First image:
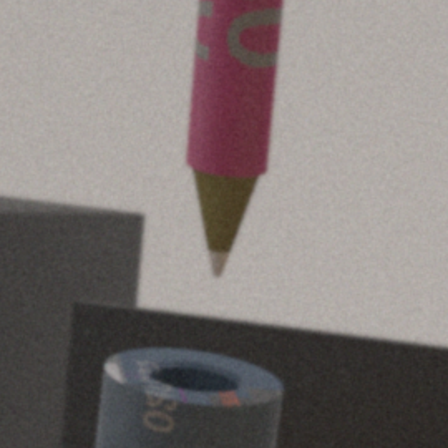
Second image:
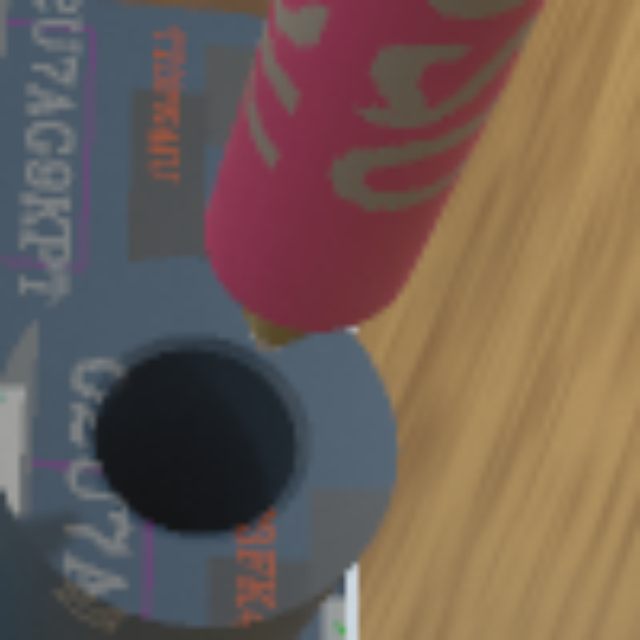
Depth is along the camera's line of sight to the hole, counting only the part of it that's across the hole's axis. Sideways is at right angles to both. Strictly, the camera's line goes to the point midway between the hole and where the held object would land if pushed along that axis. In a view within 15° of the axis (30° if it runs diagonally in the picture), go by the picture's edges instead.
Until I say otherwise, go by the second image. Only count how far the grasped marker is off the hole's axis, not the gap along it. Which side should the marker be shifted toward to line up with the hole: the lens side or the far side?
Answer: the lens side
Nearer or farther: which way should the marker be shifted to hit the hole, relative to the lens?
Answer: Nearer
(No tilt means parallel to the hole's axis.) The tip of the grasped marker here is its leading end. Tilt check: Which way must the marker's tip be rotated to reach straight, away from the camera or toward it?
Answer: The tip must be rotated 1.8° toward the camera.
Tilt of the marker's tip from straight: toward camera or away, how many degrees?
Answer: Away, 1.8°
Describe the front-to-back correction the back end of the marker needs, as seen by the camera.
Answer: Leaning away from the camera
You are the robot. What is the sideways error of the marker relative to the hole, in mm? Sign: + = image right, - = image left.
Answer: +1.1 mm
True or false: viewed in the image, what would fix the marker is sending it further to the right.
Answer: False
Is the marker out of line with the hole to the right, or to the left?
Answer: right
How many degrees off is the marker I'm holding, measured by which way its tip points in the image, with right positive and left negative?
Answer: 2.0°
